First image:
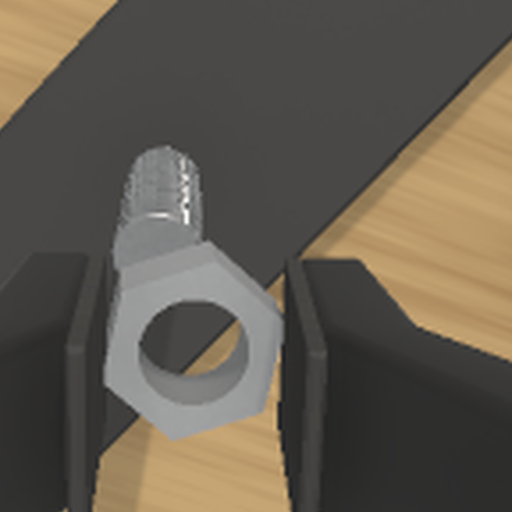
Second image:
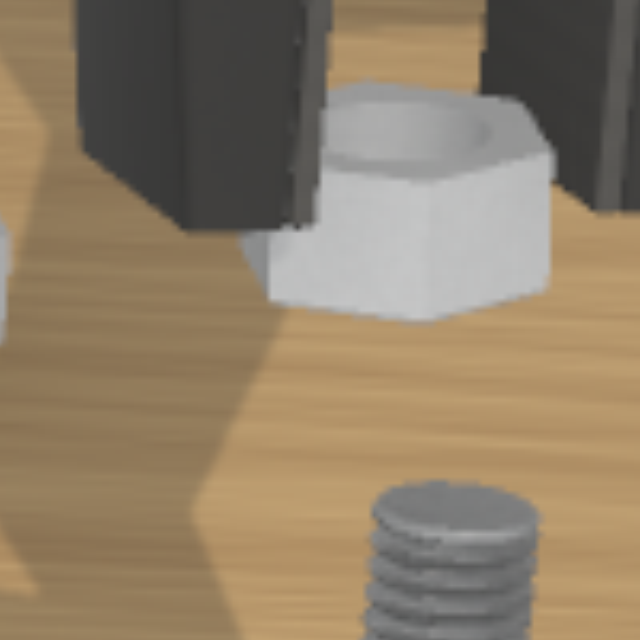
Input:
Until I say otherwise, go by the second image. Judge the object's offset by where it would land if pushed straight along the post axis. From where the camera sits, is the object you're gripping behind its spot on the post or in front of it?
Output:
Behind
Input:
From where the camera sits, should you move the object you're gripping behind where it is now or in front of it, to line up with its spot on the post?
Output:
In front
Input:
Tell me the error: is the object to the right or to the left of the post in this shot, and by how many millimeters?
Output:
To the left, 3.8 millimeters
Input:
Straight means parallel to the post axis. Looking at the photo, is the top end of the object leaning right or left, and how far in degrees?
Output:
Left, 3°
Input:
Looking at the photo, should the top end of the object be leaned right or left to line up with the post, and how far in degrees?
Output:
Right, 3°
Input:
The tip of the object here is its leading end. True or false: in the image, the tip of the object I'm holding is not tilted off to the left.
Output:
True
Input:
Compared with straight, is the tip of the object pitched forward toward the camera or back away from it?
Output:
The tip is pitched back away from the camera.
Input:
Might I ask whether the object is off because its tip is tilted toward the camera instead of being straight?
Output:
No
